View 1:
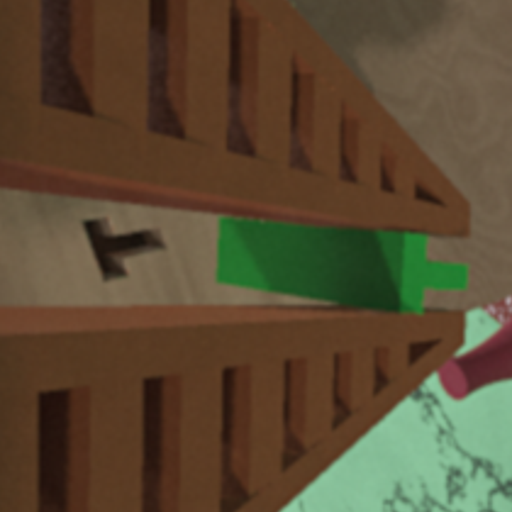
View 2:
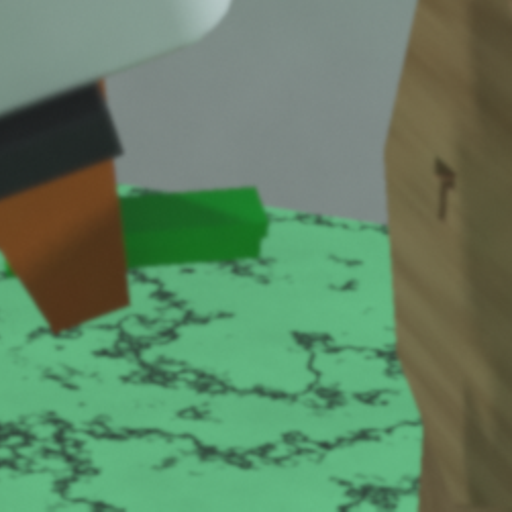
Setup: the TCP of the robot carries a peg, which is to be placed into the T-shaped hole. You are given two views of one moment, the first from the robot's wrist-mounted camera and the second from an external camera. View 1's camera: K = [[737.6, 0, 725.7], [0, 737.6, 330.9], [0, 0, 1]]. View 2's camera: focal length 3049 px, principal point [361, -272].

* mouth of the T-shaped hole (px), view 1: [129, 244]
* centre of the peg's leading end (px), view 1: [252, 252]
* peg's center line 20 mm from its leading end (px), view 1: [363, 266]
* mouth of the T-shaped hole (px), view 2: [443, 193]
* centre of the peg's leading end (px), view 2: [260, 228]
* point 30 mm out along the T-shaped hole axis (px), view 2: [206, 204]
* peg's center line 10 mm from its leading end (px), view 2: [178, 234]
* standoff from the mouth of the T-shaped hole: 22.9 mm
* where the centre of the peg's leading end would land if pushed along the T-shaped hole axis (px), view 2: [439, 219]
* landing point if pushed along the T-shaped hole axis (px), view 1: [164, 244]
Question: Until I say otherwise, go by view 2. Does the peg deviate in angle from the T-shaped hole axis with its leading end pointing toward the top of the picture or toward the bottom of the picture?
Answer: up
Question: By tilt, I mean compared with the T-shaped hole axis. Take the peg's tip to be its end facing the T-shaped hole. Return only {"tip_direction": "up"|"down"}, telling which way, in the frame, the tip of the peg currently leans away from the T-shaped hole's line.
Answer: {"tip_direction": "up"}
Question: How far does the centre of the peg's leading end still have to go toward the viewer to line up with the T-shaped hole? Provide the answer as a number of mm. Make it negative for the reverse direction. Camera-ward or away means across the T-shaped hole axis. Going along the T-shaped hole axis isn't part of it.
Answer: +2.0
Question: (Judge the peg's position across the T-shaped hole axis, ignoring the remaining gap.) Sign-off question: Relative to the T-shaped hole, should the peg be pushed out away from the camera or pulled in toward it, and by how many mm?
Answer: In toward the camera, 2.0 mm
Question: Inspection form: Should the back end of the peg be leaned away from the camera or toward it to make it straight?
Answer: The back end should be leaned 3° toward the camera.
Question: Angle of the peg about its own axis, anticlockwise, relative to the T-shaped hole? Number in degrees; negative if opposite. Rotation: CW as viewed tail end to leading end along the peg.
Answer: -18
